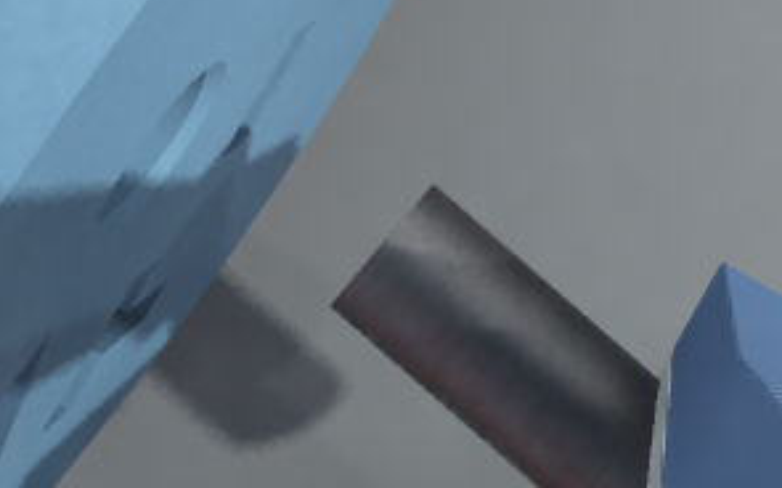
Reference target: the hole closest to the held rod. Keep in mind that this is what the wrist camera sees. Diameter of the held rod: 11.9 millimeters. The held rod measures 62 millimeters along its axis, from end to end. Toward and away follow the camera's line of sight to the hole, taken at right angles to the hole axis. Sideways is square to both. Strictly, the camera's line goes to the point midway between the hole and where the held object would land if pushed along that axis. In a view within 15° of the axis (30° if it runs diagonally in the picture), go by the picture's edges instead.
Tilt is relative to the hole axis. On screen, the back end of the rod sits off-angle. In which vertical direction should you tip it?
Up

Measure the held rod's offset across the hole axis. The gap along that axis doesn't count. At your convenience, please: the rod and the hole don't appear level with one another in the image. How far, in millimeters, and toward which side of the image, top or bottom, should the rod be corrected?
Toward the bottom, 2.1 mm

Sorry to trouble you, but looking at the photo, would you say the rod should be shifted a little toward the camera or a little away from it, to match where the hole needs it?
toward

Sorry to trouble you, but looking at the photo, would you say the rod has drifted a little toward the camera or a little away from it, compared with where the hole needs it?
away

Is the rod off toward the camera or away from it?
away
